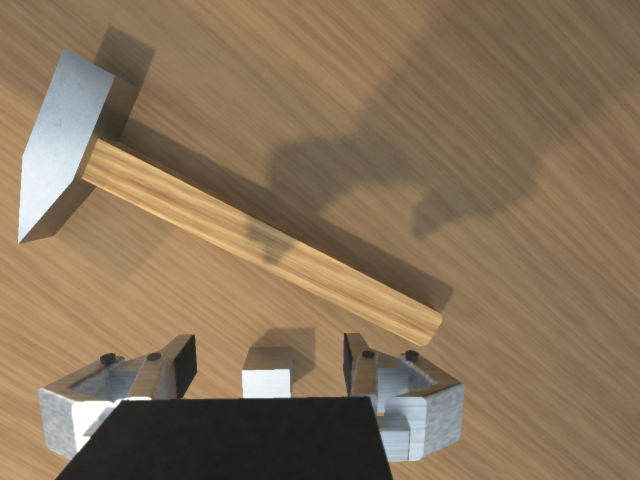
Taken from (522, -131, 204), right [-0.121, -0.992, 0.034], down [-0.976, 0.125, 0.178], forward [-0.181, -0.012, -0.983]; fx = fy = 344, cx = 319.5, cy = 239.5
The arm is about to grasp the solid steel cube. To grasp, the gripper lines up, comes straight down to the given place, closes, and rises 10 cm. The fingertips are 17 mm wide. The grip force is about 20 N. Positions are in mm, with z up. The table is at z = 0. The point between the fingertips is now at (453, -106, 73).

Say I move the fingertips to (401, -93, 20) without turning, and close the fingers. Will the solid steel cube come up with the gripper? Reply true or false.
true

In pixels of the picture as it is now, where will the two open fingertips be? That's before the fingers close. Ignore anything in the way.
(219, 392) and (321, 390)
